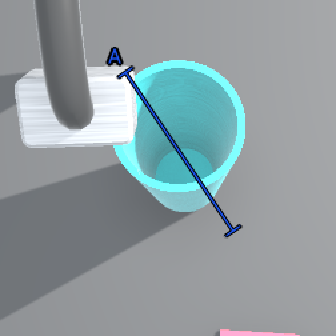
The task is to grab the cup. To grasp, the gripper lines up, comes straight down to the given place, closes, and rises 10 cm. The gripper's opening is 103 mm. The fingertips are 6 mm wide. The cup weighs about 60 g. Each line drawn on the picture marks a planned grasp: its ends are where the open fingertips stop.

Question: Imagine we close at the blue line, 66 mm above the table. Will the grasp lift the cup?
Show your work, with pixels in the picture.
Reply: Open fingertips: (125, 72) and (233, 230)
Way in: clear.
The fingers overlap it by 48 mm from their tips.
Width at the pads: 59 mm
Once gripped, the pads press on it head-on.
Weight: about 60 g
Center of mass: (182, 156), 2 mm horizontally from the middle of where it's gripped
The pads can hold that.
Answer: Yes
